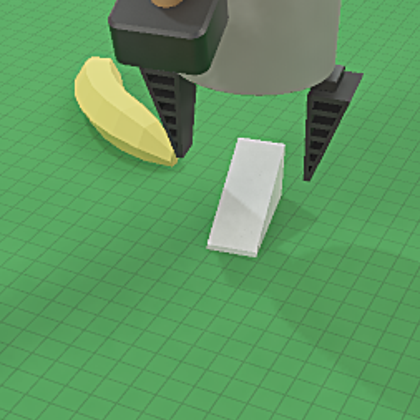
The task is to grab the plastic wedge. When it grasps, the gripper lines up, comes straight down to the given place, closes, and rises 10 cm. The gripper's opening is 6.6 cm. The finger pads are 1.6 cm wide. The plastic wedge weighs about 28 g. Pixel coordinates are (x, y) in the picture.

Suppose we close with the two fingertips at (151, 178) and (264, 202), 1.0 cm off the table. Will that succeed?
No.
